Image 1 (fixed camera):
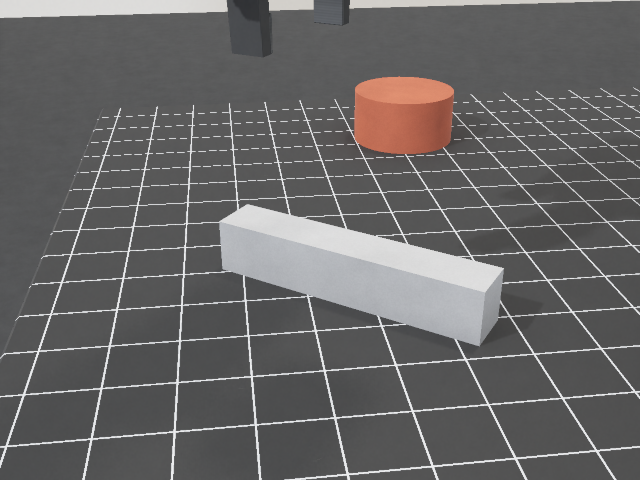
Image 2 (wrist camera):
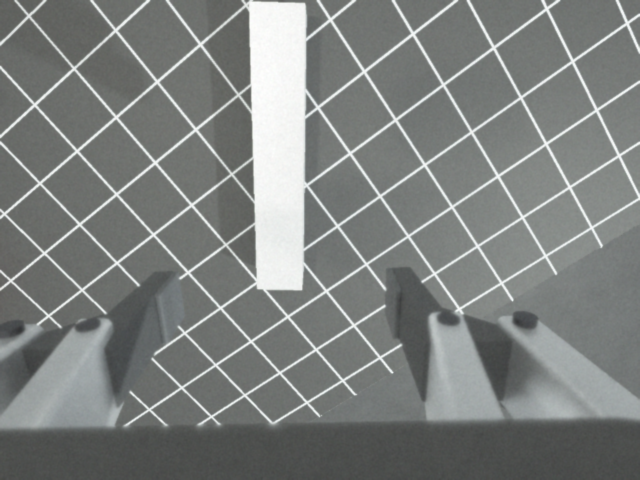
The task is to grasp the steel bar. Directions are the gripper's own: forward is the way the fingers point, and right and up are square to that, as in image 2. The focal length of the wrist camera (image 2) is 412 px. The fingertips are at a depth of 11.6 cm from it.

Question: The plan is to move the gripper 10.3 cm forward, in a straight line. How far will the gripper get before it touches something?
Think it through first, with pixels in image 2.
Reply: Path of the gripper's tip: [283, 292] to [298, 204]
Height above the table: 11.8 cm to 1.5 cm
Nothing is in the way.
Answer: All the way
